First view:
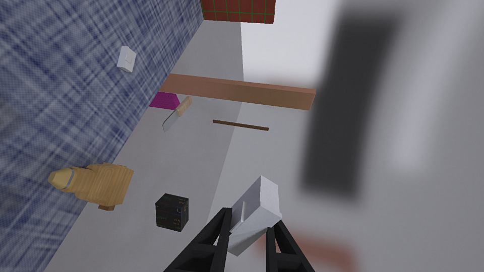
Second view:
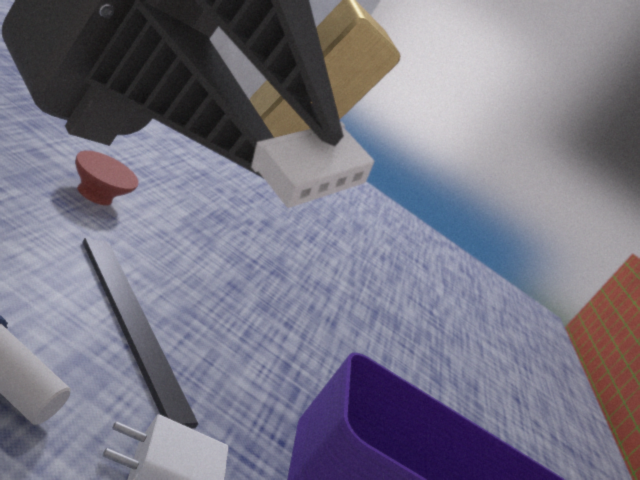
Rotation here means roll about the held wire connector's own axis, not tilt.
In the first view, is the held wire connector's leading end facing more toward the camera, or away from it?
away

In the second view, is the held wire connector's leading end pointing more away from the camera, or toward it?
toward

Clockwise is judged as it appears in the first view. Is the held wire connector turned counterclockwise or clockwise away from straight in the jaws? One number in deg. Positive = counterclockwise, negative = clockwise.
-32
